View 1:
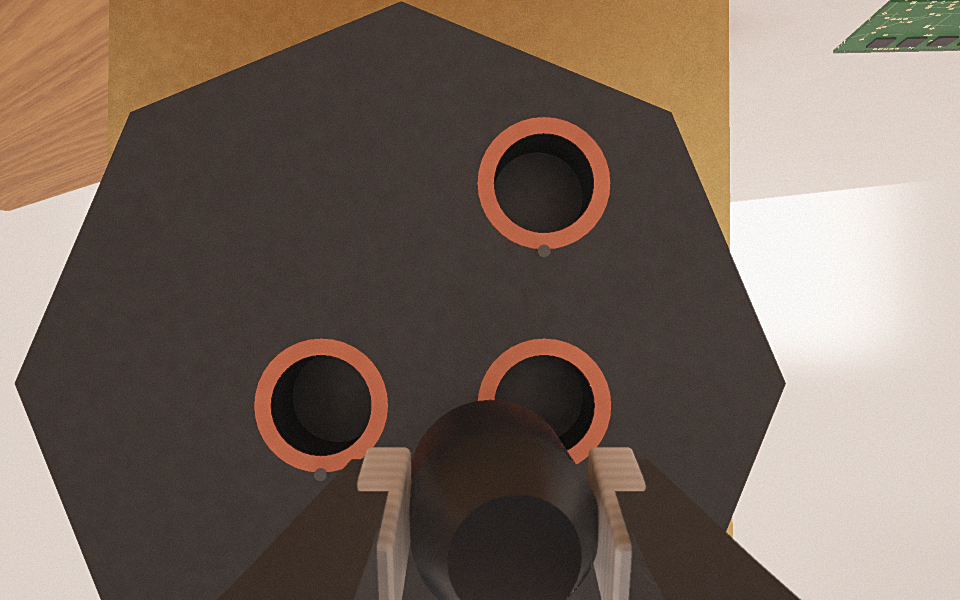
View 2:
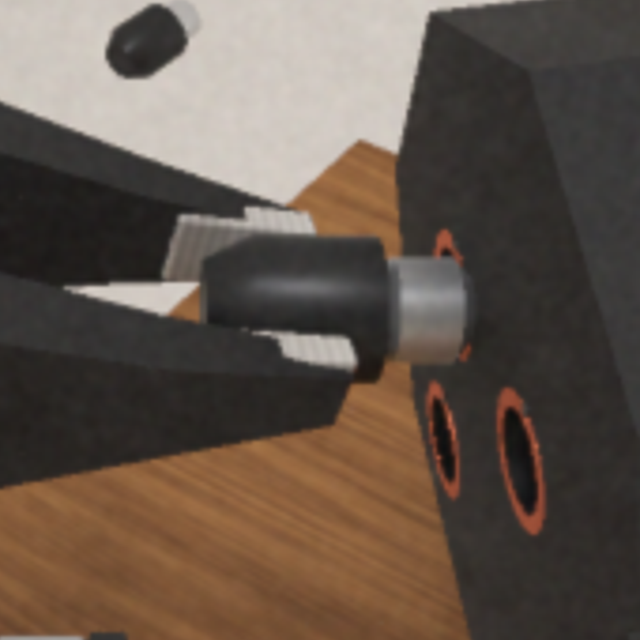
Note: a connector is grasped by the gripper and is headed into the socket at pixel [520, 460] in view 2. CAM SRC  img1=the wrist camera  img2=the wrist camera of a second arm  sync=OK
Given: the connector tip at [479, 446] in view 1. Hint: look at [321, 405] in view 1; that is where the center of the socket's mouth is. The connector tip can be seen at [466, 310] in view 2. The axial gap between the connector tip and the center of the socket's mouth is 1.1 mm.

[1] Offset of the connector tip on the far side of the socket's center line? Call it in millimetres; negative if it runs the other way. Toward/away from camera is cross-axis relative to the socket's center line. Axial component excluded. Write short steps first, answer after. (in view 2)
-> View 2: tip at [466, 310], socket at [520, 460]
View 1: tip at [479, 446], socket at [321, 405]
Let g be the gap along the axis, d the offset away from view 2's camera, and s the offset downward in view 2
s ≈ -22.8 mm
In view 2 it looks 3.7 mm out along the axis: 0.97 g + 0.26 d + 0.02 s = 3.7
In view 1 it looks -18.2 mm out along the axis: 0.23 g - 0.91 d + 0.34 s = -18.2
Solving: g = 1.1 mm, d = 11.8 mm
So: 11.8
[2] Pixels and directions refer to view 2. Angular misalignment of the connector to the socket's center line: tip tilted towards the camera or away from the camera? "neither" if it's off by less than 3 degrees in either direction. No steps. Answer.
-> neither
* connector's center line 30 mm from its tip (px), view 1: [503, 524]
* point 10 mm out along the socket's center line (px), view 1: [306, 413]
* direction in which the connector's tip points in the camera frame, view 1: [-0.10, -0.11, 0.99]
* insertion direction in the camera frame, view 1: [0.00, 0.02, 1.00]
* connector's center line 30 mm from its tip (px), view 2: [267, 308]
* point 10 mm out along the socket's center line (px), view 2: [451, 473]
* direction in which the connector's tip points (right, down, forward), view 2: [0.98, 0.01, 0.20]
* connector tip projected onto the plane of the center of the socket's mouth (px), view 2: [473, 309]
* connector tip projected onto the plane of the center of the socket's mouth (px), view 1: [479, 445]
